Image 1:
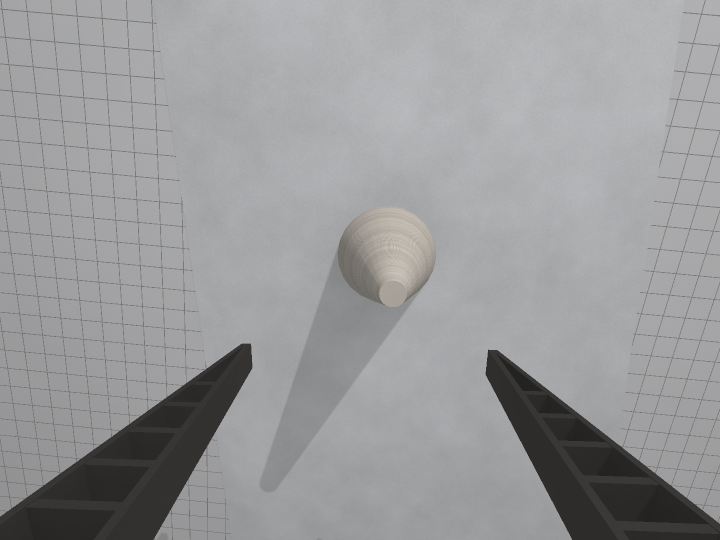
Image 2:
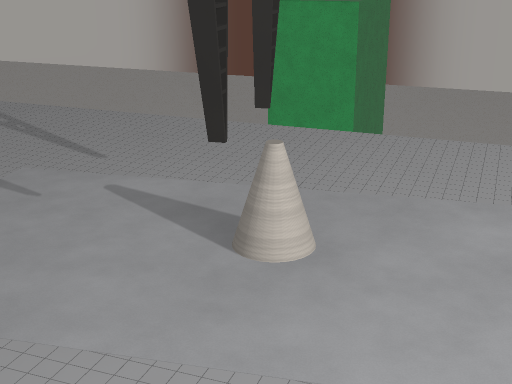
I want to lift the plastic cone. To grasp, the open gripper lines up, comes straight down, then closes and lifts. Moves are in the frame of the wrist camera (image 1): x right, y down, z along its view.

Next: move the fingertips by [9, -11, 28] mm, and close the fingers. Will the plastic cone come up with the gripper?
No.

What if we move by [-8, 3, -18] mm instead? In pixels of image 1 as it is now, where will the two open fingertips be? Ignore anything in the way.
[214, 375] and [480, 383]

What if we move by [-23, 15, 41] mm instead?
[227, 367] and [411, 372]

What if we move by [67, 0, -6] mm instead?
[426, 359] and [674, 366]
